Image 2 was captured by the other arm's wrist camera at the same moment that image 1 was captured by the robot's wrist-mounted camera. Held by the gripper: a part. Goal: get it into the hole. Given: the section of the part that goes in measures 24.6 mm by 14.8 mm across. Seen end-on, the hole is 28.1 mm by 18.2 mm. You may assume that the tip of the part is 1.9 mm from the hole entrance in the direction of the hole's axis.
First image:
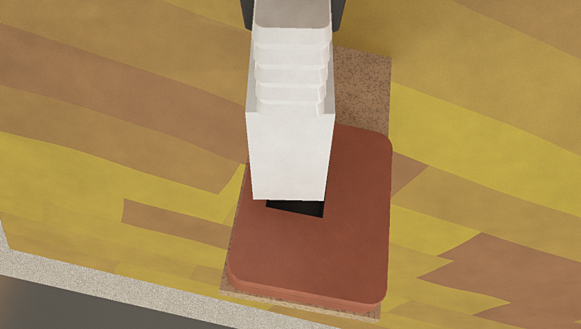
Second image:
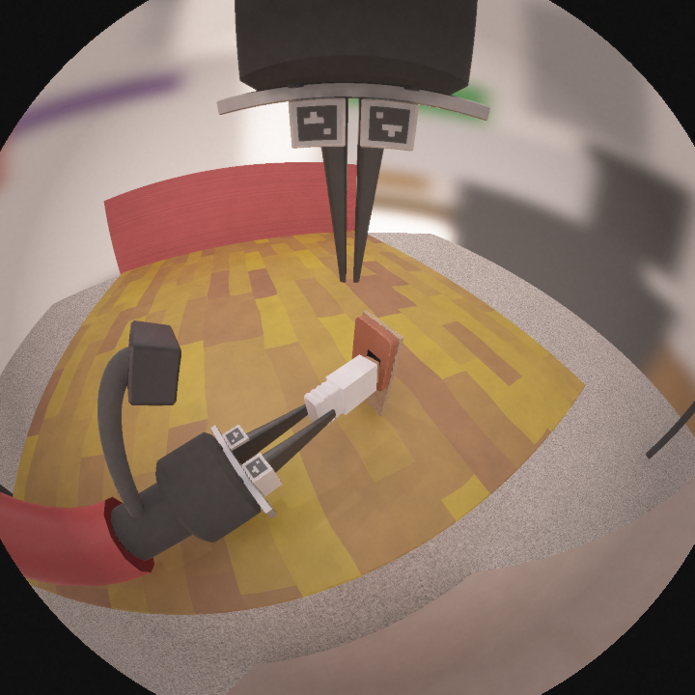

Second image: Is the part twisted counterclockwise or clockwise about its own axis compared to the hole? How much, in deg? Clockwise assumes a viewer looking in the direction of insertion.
7° counterclockwise
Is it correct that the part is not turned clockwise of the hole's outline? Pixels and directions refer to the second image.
Yes
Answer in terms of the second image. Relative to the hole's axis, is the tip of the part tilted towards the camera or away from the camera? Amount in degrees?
4° away
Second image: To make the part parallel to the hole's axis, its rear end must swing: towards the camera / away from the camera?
Away
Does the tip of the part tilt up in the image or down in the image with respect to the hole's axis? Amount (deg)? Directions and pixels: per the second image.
9° up
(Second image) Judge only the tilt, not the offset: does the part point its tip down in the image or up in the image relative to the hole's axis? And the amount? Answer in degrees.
9° up
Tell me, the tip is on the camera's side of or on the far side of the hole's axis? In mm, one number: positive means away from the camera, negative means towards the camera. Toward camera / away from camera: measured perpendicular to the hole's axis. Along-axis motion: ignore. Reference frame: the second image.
-2.4
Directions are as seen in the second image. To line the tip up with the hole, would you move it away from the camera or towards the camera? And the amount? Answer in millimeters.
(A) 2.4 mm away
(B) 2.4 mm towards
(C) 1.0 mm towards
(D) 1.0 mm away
A
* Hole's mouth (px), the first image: (299, 174)
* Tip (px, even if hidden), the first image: (289, 169)
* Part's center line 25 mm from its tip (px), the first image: (290, 122)
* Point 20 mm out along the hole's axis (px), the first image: (311, 142)
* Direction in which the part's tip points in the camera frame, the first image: [-0.01, 0.55, 0.83]
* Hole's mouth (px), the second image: (372, 365)
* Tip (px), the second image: (373, 368)
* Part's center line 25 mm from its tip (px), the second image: (355, 382)
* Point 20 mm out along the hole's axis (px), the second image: (355, 373)
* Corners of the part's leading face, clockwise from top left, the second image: (367, 356), (379, 362), (378, 381), (367, 374)
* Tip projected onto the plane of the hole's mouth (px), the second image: (374, 368)
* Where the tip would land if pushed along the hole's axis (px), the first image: (288, 172)
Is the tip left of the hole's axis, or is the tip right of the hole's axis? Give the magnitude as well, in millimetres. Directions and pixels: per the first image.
3.9 mm left
